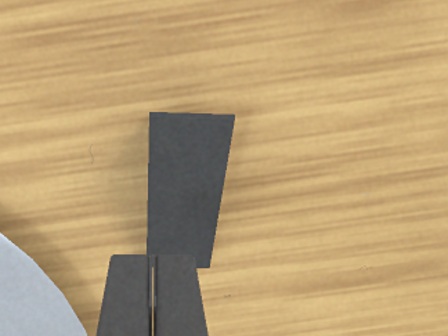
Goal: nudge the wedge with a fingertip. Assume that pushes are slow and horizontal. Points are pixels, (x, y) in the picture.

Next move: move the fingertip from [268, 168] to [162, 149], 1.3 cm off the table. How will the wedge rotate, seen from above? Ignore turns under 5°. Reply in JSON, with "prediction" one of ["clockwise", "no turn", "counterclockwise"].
{"prediction": "counterclockwise"}
